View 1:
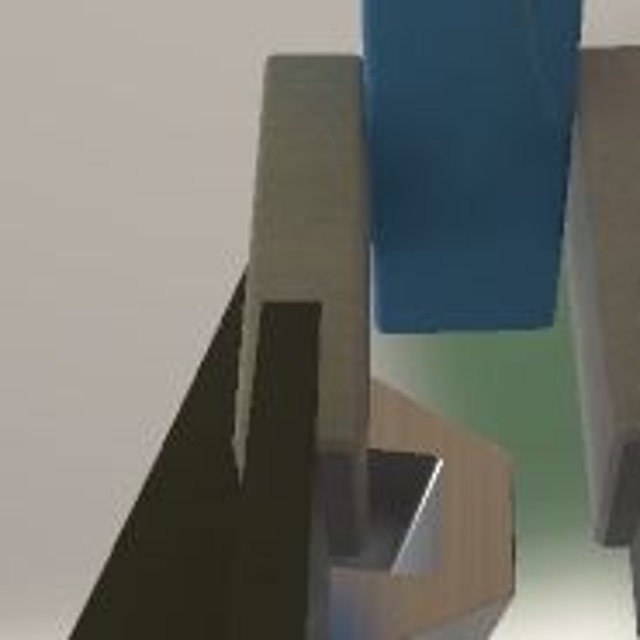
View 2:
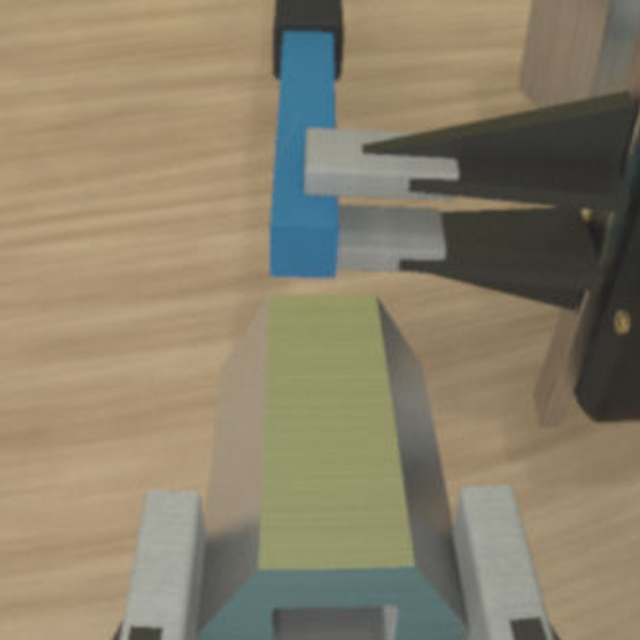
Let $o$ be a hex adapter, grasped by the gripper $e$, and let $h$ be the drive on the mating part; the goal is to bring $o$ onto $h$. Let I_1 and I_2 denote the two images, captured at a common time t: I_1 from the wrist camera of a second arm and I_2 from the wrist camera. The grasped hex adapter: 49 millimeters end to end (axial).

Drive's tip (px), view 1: (462, 263)
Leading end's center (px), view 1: (366, 507)
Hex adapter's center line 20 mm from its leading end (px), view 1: (331, 597)
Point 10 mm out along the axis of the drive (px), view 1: (460, 336)
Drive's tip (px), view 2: (303, 253)
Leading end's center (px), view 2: (321, 365)
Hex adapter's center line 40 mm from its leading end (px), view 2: (331, 575)
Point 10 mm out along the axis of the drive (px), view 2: (302, 290)
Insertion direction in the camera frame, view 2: [0.03, -0.58, 0.81]
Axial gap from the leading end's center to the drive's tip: 34.1 mm
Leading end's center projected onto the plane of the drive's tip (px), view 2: (321, 221)
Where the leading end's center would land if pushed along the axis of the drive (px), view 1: (353, 297)
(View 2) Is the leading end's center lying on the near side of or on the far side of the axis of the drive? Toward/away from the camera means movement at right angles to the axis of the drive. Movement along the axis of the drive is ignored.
Near side
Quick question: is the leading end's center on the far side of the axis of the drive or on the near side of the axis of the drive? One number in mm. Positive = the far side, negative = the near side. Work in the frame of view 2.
-7.8
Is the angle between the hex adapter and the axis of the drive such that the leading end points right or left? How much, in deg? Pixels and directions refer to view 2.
Left, 1°
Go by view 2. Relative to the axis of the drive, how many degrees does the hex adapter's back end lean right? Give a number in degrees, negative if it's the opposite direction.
1
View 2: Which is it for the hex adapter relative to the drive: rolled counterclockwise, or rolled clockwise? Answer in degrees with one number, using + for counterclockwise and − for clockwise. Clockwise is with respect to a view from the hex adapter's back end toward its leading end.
2
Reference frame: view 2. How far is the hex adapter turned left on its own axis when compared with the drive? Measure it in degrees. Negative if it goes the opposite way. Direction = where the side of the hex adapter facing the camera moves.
2
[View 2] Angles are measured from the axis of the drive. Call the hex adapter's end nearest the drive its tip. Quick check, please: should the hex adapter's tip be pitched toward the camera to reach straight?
Yes
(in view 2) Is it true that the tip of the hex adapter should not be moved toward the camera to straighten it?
No
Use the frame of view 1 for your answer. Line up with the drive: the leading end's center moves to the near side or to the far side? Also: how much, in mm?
Far side, 3.1 mm
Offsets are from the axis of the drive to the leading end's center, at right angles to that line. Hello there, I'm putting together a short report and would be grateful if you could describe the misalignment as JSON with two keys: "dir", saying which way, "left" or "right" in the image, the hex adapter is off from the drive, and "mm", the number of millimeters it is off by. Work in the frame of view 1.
{"dir": "left", "mm": 7.8}
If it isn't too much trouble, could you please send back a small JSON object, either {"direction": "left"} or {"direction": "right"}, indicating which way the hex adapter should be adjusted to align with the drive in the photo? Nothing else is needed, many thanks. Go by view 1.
{"direction": "right"}
